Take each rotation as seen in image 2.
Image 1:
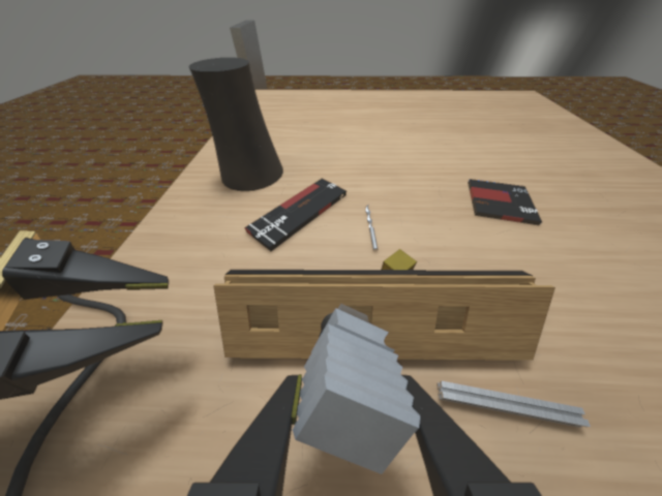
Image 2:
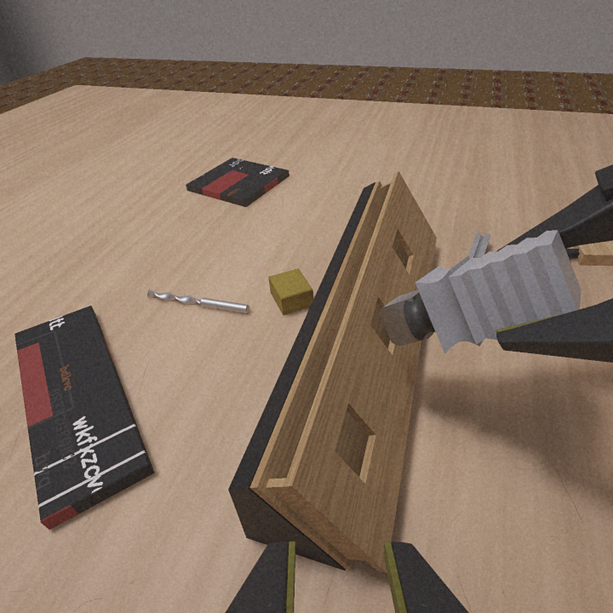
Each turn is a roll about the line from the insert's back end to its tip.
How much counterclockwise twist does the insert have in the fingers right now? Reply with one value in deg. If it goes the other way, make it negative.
-26.2
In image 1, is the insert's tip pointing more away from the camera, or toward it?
away
